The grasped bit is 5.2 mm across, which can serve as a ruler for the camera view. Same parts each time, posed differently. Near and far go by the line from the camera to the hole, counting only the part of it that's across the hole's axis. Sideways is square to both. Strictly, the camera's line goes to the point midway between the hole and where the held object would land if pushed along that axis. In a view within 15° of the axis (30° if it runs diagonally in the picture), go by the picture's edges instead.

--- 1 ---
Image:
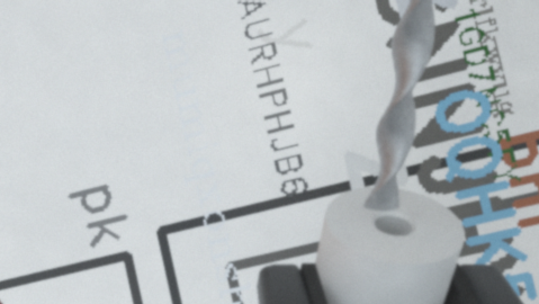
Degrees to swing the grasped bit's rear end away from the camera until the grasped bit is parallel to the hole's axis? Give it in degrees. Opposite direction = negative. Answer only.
0
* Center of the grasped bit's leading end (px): (381, 206)
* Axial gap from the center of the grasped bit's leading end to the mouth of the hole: 3 mm

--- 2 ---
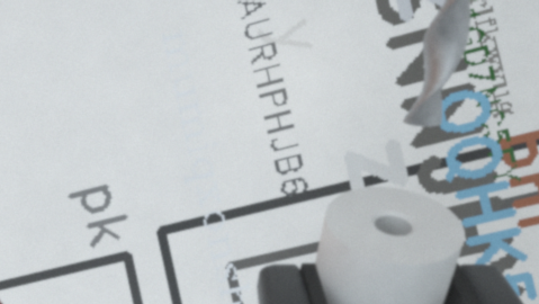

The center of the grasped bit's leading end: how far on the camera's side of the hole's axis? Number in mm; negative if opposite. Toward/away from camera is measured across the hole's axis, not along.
2

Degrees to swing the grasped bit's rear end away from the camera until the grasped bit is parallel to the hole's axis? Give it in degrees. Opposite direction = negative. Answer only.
3
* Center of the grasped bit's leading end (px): (422, 121)
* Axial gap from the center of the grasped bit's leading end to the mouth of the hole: 18 mm

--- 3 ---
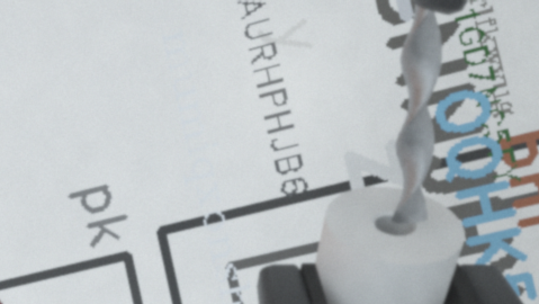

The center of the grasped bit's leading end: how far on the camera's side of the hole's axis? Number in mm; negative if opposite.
-1
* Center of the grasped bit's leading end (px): (409, 219)
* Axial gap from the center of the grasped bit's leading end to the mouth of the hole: 1 mm

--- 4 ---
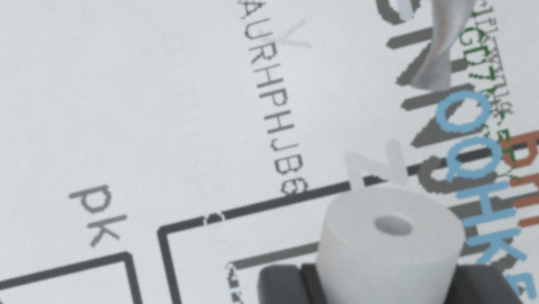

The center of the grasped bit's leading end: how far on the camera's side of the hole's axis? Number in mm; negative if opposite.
2

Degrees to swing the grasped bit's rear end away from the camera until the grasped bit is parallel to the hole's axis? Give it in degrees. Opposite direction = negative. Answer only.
0
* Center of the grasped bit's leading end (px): (430, 86)
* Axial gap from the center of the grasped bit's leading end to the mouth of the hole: 23 mm

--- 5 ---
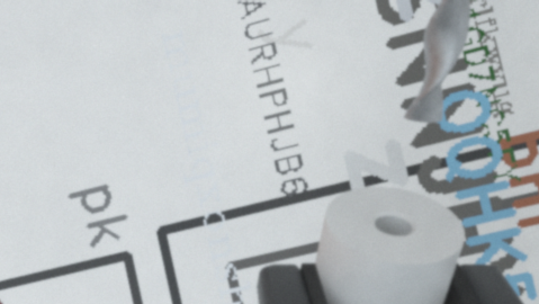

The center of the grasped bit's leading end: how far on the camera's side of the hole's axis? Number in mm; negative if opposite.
0

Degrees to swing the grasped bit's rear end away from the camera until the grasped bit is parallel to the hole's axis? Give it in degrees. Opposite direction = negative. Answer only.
0
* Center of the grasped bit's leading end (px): (422, 118)
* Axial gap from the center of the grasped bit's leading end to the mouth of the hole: 17 mm

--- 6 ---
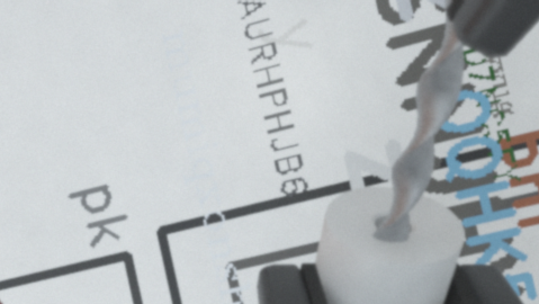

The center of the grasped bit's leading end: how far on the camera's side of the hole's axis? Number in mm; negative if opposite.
5

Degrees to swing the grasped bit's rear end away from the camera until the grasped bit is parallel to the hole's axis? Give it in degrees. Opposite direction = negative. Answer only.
7
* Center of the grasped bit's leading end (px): (390, 236)
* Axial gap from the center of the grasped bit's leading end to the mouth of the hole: 1 mm

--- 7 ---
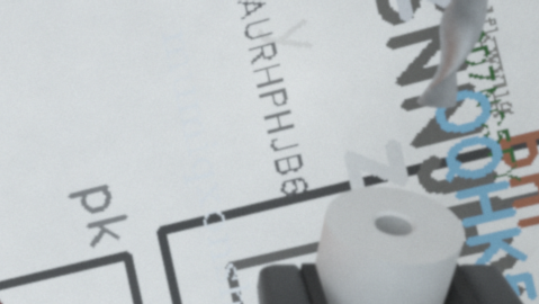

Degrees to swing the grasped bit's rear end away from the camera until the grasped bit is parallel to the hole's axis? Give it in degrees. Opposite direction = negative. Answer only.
6
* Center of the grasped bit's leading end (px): (436, 103)
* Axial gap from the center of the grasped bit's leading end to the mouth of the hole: 20 mm

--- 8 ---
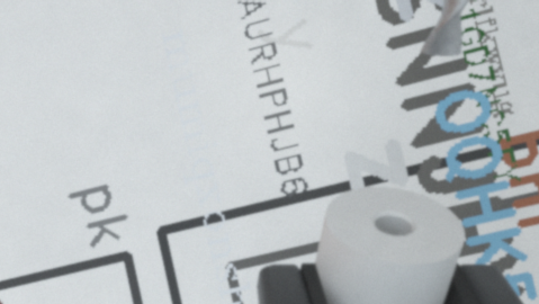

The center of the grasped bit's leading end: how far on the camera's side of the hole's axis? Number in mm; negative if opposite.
0

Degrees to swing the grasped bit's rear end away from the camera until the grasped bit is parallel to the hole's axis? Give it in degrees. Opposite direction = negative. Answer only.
0
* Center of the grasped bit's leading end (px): (440, 52)
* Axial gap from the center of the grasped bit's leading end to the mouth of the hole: 27 mm
